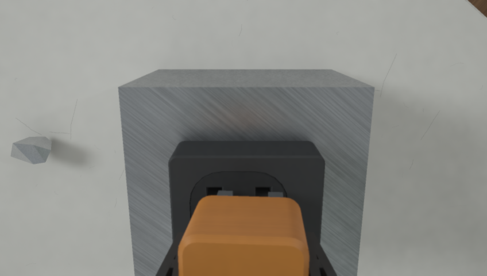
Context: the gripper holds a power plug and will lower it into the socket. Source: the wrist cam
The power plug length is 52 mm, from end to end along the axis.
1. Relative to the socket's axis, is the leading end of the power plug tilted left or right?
right
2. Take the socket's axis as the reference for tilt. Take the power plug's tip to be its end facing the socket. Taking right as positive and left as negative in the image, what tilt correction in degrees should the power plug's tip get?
-4°
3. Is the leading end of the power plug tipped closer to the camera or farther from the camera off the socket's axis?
farther
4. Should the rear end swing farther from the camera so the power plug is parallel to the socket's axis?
yes
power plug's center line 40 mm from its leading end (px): (244, 265)
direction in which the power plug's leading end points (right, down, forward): [0.07, -0.23, 0.97]
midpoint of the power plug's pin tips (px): (250, 215)
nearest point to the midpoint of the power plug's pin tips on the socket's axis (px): (238, 214)
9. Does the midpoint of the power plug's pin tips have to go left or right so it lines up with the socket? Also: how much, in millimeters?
left, 5.2 mm
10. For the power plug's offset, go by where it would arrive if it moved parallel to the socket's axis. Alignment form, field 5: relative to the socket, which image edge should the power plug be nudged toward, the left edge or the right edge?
Left edge
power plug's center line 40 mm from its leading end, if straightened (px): (252, 269)
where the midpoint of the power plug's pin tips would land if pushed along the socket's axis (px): (250, 212)
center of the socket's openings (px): (238, 211)
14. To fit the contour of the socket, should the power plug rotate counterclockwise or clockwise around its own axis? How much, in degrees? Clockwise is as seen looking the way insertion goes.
0°
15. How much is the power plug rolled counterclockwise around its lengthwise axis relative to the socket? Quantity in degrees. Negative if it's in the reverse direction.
0
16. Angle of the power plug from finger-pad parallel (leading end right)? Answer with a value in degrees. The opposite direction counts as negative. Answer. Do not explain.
+4
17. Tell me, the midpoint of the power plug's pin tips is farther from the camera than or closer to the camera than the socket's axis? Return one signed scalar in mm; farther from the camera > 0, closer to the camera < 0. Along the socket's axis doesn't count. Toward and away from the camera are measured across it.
+0.4
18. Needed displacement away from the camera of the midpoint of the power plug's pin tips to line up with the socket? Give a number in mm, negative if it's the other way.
-0.4
